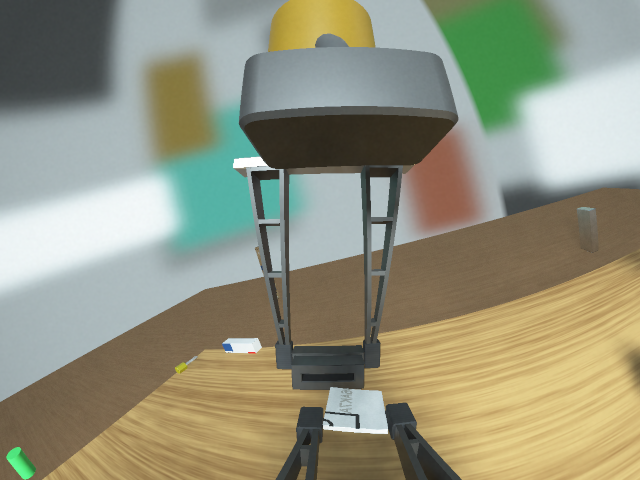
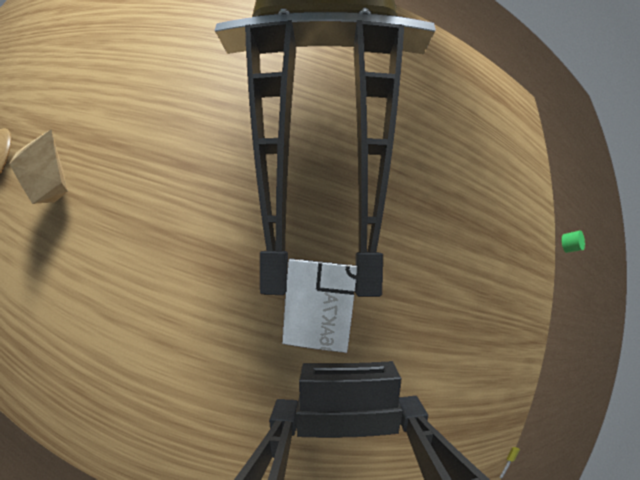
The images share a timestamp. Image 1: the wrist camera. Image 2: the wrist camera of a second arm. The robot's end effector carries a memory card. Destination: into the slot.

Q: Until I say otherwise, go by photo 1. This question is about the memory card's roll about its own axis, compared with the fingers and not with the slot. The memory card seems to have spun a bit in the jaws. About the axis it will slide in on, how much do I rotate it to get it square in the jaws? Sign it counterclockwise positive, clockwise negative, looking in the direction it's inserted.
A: 5.6°
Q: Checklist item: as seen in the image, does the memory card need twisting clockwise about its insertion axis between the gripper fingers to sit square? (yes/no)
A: No
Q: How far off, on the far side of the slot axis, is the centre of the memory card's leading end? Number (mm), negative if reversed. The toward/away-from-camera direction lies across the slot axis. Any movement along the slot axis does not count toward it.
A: +4.8
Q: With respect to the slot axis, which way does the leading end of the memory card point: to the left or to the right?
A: Right
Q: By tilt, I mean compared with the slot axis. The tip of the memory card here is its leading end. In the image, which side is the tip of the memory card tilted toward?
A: Right
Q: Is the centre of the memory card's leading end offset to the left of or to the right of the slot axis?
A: Right
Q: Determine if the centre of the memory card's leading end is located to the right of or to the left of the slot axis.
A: Right
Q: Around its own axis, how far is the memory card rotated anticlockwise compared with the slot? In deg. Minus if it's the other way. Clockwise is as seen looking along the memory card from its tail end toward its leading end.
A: -5.7
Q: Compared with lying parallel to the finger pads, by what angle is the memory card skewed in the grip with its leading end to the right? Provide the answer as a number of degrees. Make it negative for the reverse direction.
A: +4.6
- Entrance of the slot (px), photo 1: (328, 378)
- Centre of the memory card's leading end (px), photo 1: (355, 391)
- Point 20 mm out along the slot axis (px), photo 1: (327, 396)
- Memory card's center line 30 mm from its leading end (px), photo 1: (355, 427)
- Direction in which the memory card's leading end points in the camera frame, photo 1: [0.12, 0.06, 0.99]
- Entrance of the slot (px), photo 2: (349, 371)
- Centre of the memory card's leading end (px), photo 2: (314, 347)
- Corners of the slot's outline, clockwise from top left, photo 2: (314, 368), (383, 367), (384, 371), (314, 373)
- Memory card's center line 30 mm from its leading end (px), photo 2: (322, 268)
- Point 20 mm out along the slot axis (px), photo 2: (351, 321)
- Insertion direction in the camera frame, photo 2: [0.00, 1.00, 0.02]
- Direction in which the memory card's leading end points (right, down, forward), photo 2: [-0.09, 1.00, 0.00]
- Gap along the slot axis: 8.2 mm
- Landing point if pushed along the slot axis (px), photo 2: (314, 366)
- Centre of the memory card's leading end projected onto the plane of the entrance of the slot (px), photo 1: (354, 383)
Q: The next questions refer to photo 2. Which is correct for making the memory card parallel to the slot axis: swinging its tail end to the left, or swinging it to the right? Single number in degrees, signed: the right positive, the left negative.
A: -5.5
